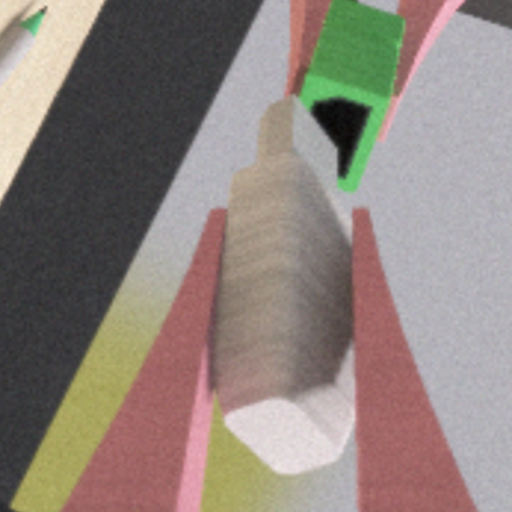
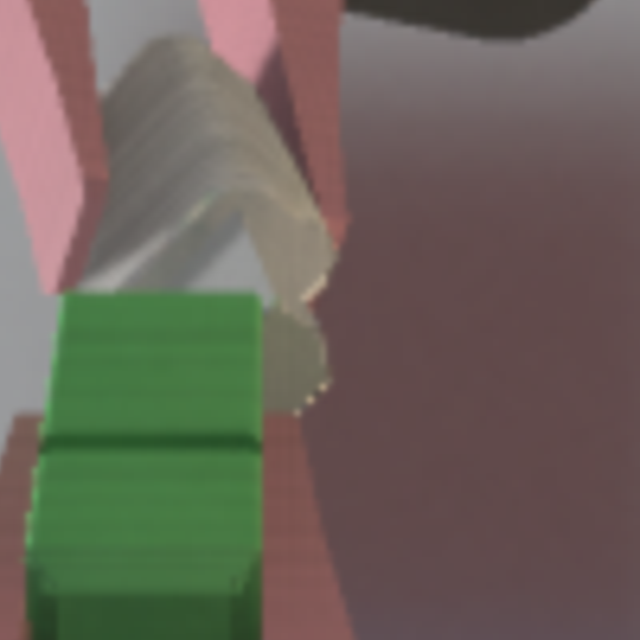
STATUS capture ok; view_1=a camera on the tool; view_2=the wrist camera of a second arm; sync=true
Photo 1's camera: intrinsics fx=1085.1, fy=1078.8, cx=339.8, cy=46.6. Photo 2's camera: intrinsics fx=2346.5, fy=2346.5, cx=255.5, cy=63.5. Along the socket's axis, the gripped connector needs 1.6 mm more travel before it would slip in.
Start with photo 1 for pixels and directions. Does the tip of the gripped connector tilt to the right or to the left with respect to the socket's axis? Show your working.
Tip at x=295, y=130
50 mm back along its center line: x=284, y=420
If it were straight, that would be at x=216, y=376
The difference has a component of 77.8 px to the right
At about 8.83 px/mm, that's 77.8 / 8.83 = 8.8 mm
Its back end leans asin(8.8 / 50) = 10° that way, so its tip points to the left
So: Left
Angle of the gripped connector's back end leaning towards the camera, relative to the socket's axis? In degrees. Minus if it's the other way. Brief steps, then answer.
Tip at x=295, y=130
50 mm back along its center line: x=284, y=420
If it were straight, that would be at x=216, y=376
The difference has a component of 30.3 px further from the camera
At about 6.07 px/mm, that's 30.3 / 6.07 = 5.0 mm
Its back end leans asin(5.0 / 50) = 6° that way, so its tip points nearer to the camera
So: -6
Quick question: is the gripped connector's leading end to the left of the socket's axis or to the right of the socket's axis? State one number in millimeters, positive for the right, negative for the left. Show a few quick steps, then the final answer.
Tip at x=295, y=130, socket at x=332, y=135
Gap along the axis ≈ 1.6 mm
Pushed straight in, it lands at x=297, y=124
Its miss has a component of 36.0 px to the left
Scale that way ≈ 6.55 px/mm
Offset = 36.0 / 6.55 = 5.5 mm
So: -5.5
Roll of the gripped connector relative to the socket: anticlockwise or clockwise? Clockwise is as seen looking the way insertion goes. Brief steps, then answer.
Across its tip, its midline runs from x=275, y=138 to x=316, y=121
Matched to the socket, that would run from x=272, y=125 to x=319, y=134
So it's rolled about 45° anticlockwise
So: Anticlockwise
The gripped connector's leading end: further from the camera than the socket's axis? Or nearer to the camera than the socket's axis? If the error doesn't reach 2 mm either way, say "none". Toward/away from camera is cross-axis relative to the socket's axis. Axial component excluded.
none
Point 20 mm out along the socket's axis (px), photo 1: x=310, y=216
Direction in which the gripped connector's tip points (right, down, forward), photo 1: [-0.01, -0.61, 0.79]
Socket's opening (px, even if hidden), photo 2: x=163, y=412
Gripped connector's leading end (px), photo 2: x=246, y=399
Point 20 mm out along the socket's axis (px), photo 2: x=173, y=258
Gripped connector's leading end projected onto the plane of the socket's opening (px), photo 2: x=246, y=412
